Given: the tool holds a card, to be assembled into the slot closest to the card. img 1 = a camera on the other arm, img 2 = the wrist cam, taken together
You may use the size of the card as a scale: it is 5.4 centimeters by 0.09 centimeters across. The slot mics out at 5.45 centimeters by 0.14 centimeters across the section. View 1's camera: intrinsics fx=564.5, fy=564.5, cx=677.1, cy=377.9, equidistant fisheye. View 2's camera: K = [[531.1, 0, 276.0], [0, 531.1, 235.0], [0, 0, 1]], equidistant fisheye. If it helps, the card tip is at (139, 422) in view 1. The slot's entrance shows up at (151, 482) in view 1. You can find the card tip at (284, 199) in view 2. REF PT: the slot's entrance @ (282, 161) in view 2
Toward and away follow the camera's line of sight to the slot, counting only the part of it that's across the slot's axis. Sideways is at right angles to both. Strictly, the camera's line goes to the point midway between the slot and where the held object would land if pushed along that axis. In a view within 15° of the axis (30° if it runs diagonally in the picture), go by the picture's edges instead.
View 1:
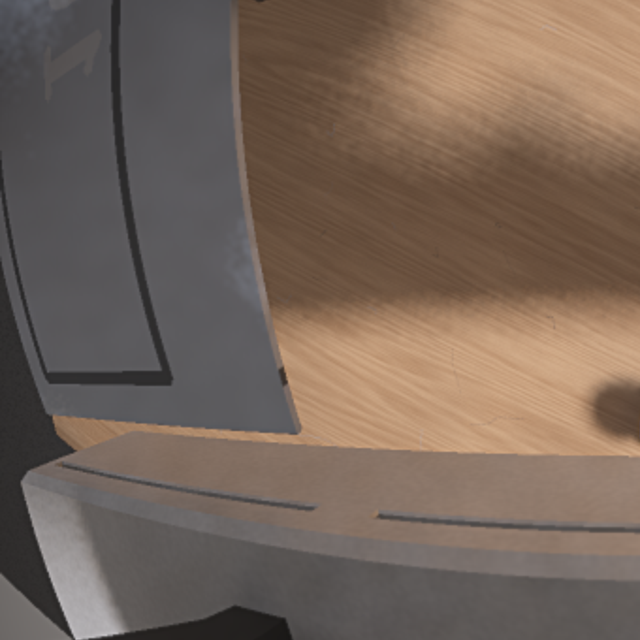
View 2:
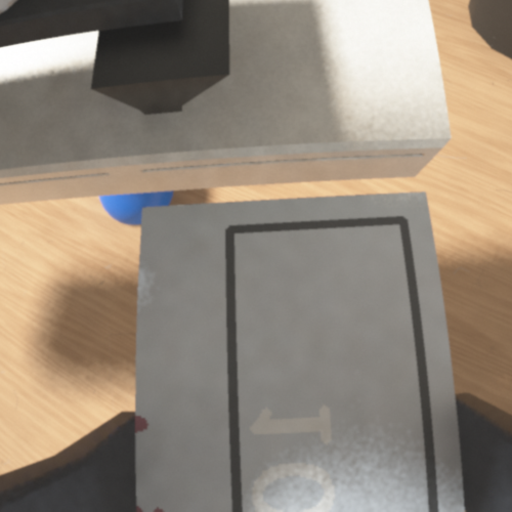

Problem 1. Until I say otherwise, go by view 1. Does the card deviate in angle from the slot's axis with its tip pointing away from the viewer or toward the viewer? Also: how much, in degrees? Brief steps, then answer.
If it were straight, the card would be seen about 80° from end-on
It's seen about 72° from end-on
Its rear end leans 80 - 72 = 8° toward the viewer, so its tip points away from the viewer
Answer: Away, 8 degrees

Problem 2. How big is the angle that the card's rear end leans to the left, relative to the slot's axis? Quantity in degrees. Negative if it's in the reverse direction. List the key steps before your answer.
Tip at (139, 422)
30 mm back along its center line: (75, 161)
If it were straight, that would be at (127, 158)
The difference has a component of 50.4 px to the left
At about 7.84 px/mm, that's 50.4 / 7.84 = 6.4 mm
Its rear end leans asin(6.4 / 30) = 12° that way, so its tip points to the right
Answer: 12
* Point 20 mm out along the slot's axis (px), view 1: (125, 311)
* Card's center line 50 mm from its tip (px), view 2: (298, 479)
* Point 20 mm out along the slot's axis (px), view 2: (288, 267)
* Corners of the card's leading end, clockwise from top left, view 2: (149, 206), (418, 191), (417, 193), (150, 208)
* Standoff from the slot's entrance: 7.3 mm
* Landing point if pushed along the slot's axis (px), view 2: (281, 161)
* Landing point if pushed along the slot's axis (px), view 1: (151, 482)
